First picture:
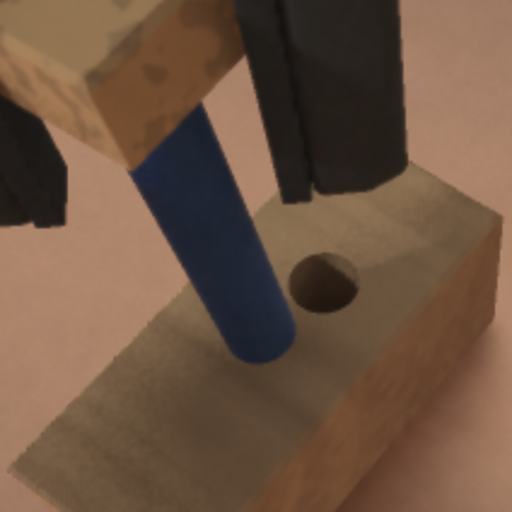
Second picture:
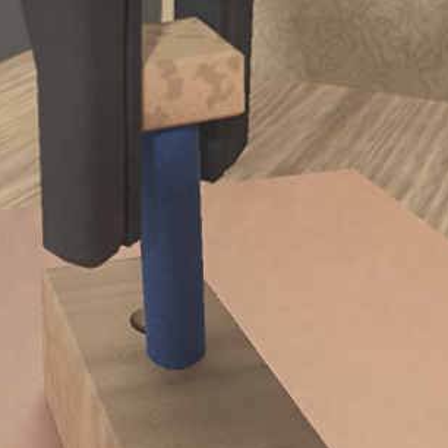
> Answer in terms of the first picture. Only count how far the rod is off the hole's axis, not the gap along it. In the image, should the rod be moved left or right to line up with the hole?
Right
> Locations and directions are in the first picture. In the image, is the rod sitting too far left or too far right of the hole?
Left
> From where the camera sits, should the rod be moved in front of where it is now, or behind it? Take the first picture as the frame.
behind
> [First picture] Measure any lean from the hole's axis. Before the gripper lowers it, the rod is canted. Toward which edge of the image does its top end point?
Left
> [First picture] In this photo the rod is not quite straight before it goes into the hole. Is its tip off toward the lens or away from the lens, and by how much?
Toward the lens, 2°
